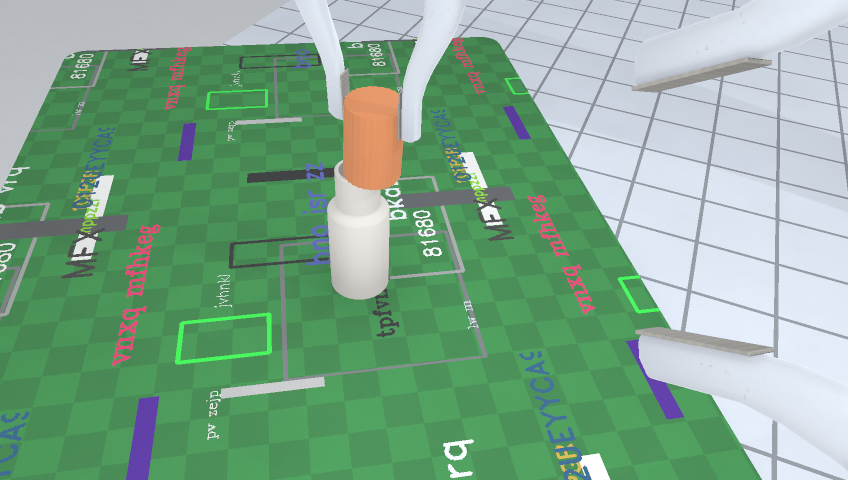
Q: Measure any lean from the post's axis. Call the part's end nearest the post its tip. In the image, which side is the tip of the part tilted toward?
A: Left
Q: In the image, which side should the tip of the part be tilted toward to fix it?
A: Right
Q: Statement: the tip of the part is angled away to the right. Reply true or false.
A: false
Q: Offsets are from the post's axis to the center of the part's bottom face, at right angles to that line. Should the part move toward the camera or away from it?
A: away
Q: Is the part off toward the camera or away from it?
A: toward
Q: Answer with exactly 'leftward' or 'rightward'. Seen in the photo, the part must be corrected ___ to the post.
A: leftward
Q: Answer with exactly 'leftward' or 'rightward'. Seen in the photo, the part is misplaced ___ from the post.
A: rightward
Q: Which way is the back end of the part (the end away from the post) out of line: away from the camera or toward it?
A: Toward it
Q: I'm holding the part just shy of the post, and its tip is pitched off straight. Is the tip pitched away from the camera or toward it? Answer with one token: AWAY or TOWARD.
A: AWAY
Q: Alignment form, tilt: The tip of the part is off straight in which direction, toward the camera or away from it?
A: The tip is off straight by 2° away from the camera.
